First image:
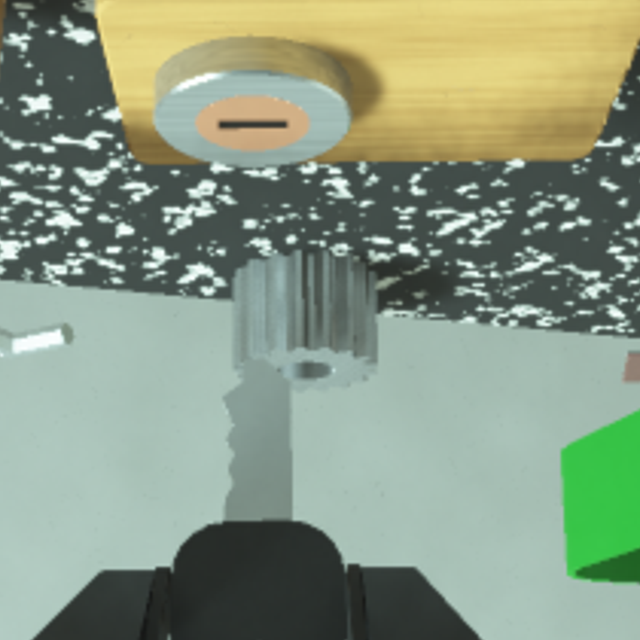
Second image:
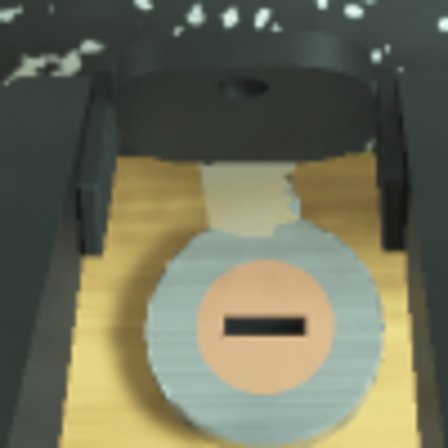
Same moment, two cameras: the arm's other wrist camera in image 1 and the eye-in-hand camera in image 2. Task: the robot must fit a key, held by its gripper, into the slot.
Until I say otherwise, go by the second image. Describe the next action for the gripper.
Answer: It's lined up and straight, so push it straight in.
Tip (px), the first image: (254, 361)
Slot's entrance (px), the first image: (252, 123)
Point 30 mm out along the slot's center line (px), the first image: (254, 348)
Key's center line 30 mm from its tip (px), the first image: (258, 604)
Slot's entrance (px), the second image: (265, 326)
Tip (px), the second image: (257, 227)
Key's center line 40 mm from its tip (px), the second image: (240, 52)
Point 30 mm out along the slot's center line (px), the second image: (259, 234)
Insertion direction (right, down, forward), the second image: [0.00, 0.43, 0.90]
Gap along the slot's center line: 3.16 cm
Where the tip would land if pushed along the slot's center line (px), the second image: (264, 325)
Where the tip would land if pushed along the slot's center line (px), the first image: (253, 124)
